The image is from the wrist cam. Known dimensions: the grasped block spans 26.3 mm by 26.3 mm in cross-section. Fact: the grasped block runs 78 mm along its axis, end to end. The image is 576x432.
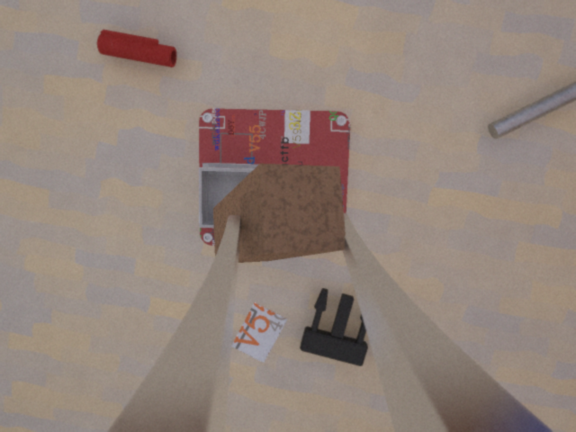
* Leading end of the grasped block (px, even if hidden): x=241, y=235
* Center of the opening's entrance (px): x=228, y=198
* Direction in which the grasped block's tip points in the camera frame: [-0.35, 0.15, 0.92]
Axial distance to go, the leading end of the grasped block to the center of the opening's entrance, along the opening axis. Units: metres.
Unclear from nearly end-on: about 0.0140 to 0.0360 m. A side view would settle it.
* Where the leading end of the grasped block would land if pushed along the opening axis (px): x=247, y=227
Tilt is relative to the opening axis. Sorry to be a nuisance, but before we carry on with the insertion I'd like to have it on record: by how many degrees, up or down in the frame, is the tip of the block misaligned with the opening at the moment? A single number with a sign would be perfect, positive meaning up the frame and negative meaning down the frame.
-17°
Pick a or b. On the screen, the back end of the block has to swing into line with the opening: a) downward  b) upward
a
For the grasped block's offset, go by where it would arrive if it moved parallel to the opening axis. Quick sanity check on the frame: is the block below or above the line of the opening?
Below
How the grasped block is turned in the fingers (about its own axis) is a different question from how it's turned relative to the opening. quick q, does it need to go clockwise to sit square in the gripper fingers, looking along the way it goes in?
yes
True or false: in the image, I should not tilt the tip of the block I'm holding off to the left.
True
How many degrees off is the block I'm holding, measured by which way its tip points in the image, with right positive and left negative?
-24°
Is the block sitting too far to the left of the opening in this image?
No
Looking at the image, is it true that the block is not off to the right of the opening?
No
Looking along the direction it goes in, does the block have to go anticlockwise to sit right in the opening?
No
